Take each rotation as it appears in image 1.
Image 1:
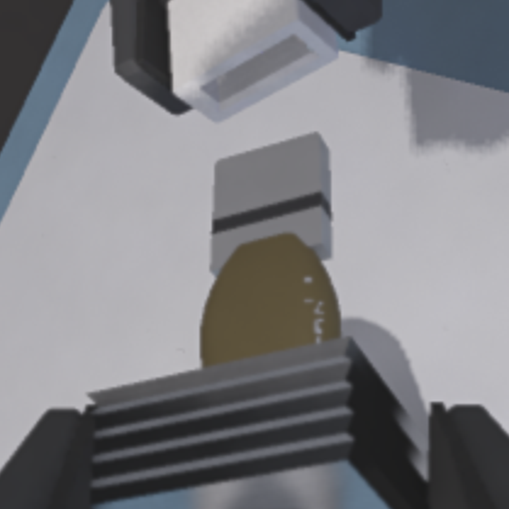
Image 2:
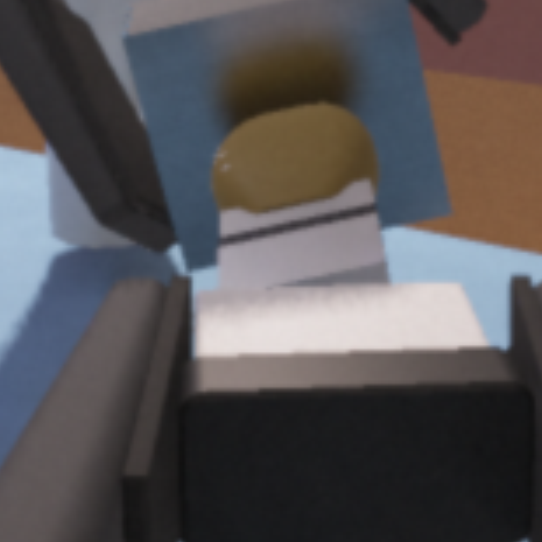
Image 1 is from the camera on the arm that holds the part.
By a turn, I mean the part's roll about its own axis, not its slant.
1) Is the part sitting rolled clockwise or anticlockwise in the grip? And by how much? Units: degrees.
anticlockwise, 25°

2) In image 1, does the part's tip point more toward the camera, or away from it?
away
